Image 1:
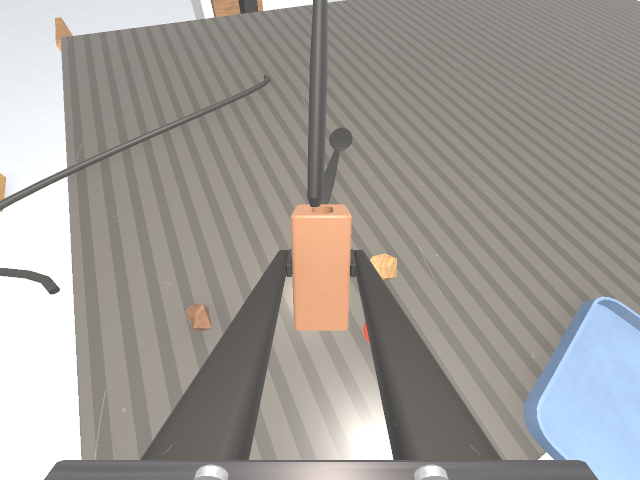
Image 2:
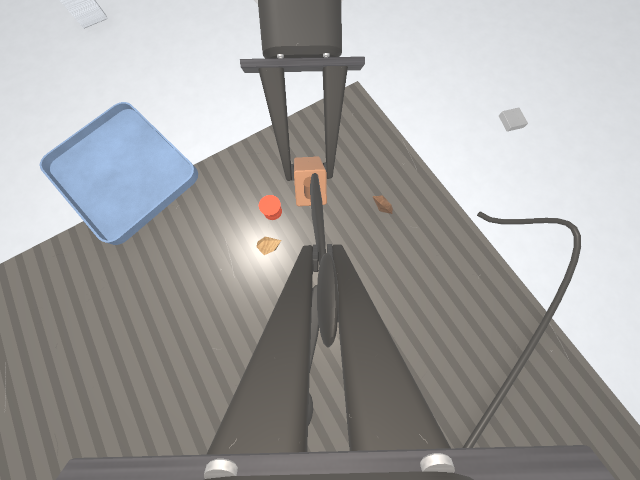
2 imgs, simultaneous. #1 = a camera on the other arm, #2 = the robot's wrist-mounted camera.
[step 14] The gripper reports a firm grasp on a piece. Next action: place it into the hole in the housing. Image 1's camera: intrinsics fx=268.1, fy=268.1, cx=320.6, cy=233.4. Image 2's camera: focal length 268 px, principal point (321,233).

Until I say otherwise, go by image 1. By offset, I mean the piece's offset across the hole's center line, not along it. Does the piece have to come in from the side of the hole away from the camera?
No

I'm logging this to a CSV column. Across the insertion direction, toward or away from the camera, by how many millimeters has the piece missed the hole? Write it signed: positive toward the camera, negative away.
7

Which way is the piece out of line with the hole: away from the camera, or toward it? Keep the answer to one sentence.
It is out of line toward the camera.

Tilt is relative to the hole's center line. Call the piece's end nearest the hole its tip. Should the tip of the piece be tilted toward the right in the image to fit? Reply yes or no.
yes

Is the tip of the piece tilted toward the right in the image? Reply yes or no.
no

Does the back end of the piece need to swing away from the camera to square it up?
No

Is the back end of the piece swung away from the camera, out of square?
Yes

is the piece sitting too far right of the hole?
no

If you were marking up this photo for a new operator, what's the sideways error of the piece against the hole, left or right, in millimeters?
Left, 3 mm

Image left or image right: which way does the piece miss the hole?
Image left
